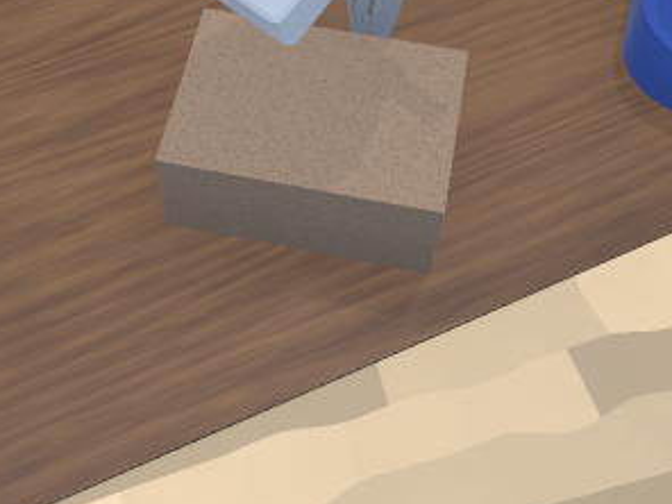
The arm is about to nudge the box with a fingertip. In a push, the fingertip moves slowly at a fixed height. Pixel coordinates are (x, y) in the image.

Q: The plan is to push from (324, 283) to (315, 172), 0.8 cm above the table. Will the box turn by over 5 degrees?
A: No.
